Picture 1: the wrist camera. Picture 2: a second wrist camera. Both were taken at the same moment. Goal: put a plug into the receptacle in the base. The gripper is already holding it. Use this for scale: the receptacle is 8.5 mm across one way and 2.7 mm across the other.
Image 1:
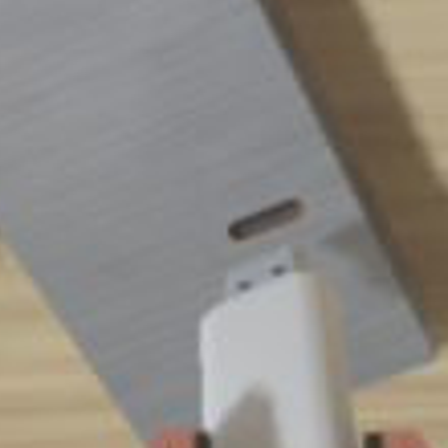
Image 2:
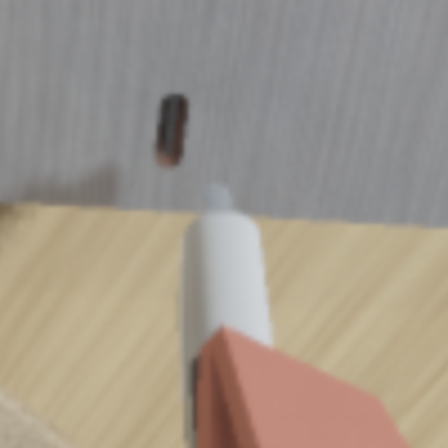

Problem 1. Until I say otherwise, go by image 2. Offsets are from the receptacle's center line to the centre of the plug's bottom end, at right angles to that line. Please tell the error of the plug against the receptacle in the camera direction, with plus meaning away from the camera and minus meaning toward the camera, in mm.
+1.3 mm

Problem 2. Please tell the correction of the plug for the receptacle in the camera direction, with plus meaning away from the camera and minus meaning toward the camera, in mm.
-1.3 mm

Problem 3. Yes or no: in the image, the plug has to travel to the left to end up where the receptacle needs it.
Yes
